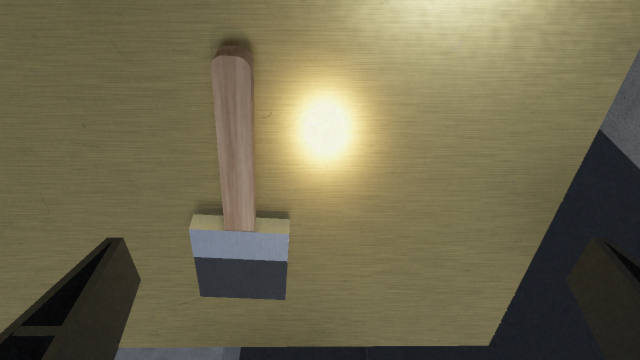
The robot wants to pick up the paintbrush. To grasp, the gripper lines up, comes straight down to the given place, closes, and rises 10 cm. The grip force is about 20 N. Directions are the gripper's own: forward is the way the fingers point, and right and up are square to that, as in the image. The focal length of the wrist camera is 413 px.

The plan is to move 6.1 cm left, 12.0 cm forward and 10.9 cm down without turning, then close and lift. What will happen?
It's held firmly, and lifts cleanly.

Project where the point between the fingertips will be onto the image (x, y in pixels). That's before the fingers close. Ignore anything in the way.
[230, 222]

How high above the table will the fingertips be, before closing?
0.8 cm
